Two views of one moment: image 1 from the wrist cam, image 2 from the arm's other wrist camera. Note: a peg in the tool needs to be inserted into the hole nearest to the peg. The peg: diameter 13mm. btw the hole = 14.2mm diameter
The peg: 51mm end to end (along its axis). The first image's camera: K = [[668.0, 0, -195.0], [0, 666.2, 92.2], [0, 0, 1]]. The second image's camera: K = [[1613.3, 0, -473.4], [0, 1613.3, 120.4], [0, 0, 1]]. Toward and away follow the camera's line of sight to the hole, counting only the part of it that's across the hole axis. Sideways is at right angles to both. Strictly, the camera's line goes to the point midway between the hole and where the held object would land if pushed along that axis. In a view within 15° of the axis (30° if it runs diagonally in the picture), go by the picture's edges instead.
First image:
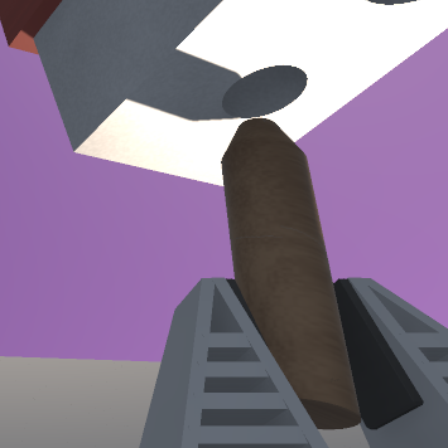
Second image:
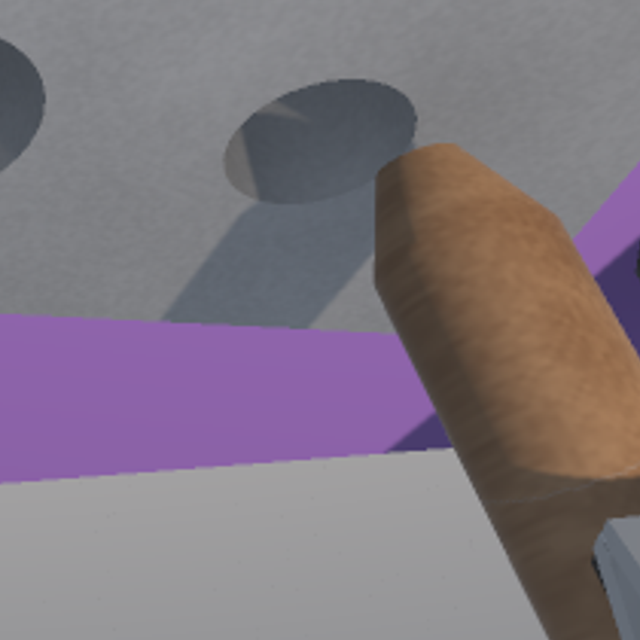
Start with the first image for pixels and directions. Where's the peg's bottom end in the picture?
(257, 127)

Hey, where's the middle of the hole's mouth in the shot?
(264, 92)

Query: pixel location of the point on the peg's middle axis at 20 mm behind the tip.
(272, 221)

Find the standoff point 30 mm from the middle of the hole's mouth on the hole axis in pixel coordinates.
(356, 232)

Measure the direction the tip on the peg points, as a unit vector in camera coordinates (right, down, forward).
[0.26, -0.77, 0.58]

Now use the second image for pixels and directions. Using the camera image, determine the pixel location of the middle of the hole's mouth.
(318, 144)

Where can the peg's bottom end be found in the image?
(417, 163)

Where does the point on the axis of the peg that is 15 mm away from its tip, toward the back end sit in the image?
(513, 344)

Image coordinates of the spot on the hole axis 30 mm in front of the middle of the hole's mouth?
(477, 480)

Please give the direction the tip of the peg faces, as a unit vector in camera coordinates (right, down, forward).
[-0.18, -0.85, 0.50]

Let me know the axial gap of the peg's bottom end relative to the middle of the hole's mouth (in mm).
3

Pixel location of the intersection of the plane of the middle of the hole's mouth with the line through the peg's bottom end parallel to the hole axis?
(400, 131)

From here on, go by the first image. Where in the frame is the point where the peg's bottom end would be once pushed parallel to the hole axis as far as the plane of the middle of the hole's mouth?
(249, 114)

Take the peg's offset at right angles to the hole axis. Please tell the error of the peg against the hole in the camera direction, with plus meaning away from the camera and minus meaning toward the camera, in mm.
+4 mm

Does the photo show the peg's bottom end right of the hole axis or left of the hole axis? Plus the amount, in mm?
4 mm left

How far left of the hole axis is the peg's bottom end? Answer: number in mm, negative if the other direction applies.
4

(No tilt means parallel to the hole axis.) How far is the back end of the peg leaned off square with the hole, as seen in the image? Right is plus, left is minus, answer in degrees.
-16°

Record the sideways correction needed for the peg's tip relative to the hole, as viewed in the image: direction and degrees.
Left, 16°

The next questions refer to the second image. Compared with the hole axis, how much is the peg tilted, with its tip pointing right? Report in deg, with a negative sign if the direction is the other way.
-1

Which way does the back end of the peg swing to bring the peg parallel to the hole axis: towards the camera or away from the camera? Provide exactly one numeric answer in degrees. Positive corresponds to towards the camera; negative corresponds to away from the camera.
17

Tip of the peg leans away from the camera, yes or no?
No
